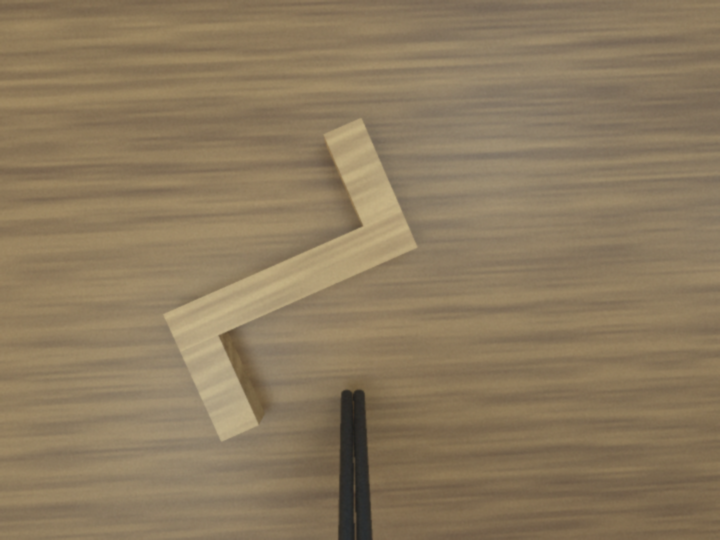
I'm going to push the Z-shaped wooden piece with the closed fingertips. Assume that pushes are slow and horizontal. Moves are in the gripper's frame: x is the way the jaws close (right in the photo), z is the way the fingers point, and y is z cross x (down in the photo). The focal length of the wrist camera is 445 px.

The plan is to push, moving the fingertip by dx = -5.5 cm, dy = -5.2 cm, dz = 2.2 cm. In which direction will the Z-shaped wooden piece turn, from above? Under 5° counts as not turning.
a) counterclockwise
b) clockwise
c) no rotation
b
